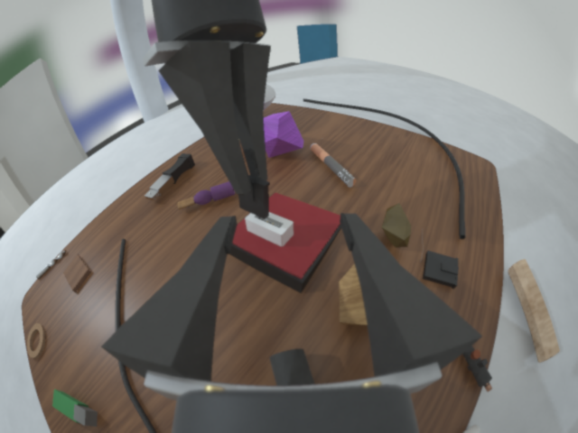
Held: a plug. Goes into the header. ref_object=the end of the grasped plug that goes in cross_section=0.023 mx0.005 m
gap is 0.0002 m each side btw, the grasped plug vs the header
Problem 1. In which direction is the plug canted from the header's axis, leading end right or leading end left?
Left

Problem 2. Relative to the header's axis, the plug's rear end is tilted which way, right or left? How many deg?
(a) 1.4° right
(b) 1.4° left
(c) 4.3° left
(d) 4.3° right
d

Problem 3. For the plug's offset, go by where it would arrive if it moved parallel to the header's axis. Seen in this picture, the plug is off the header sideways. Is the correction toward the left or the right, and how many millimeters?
Toward the right, 9.6 mm

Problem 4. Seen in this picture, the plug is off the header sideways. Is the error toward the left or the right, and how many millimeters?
Toward the left, 9.6 mm
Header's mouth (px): (268, 220)
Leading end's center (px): (253, 212)
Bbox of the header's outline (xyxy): [253, 213, 284, 228]
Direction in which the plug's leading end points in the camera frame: [-0.05, 0.79, 0.61]
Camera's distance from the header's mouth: 16.8 cm
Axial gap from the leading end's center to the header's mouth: 8.2 mm
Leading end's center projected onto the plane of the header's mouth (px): (255, 220)
